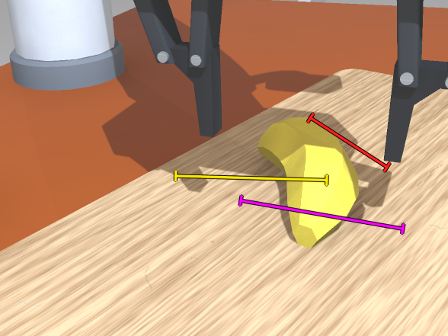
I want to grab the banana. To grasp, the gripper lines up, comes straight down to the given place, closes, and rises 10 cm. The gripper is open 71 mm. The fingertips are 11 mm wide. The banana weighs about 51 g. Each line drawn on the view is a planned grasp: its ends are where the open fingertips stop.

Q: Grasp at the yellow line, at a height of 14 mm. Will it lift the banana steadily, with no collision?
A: No.
